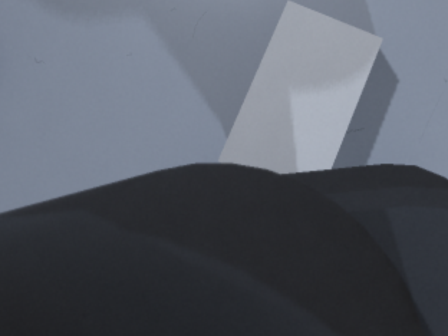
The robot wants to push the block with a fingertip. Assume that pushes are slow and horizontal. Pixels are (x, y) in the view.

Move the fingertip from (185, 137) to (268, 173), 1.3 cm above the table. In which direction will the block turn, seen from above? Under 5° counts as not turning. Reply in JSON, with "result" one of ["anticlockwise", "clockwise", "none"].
{"result": "anticlockwise"}
